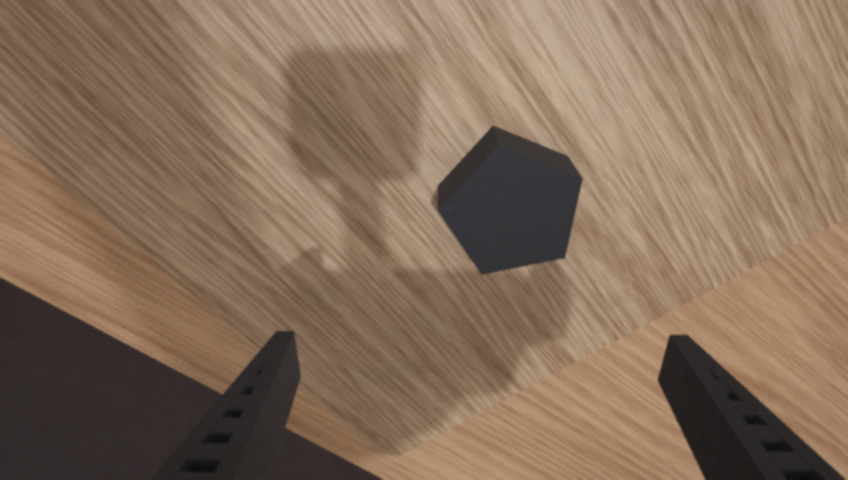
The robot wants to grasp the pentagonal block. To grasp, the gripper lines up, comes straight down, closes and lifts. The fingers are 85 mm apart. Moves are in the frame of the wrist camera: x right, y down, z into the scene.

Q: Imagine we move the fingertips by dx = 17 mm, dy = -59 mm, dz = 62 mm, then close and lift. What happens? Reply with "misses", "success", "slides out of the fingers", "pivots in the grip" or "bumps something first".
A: slides out of the fingers

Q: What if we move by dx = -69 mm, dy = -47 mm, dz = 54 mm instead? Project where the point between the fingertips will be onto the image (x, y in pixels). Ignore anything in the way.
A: [257, 180]

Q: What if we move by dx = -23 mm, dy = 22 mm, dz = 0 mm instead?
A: [380, 448]

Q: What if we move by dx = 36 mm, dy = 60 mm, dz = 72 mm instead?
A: [555, 477]

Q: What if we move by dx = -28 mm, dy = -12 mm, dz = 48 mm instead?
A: [377, 286]

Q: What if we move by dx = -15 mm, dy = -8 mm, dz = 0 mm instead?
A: [412, 322]

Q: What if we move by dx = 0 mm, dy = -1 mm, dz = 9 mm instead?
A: [475, 343]

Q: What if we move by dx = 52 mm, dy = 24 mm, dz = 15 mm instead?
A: [670, 433]
